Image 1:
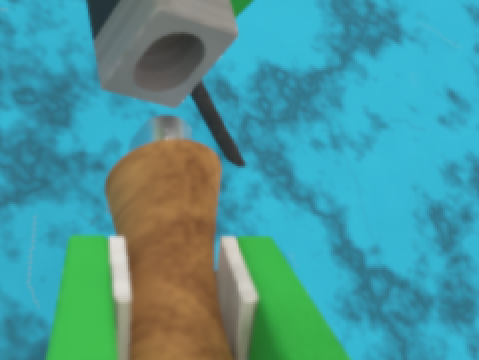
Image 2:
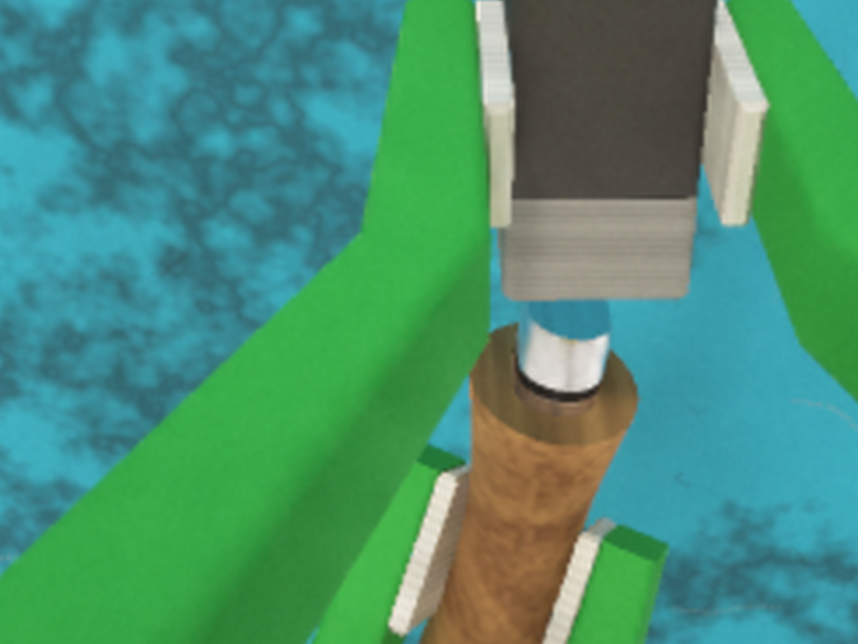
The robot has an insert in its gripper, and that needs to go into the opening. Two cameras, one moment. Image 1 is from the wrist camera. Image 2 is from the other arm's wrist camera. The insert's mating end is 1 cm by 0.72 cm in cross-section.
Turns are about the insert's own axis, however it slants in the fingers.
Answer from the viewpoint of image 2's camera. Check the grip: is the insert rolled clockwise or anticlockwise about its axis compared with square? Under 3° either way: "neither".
Anticlockwise
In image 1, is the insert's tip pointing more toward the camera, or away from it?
Away
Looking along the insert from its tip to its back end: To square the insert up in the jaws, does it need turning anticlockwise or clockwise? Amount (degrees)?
Clockwise, 25.6°
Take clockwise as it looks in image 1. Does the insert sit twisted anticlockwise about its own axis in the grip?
No
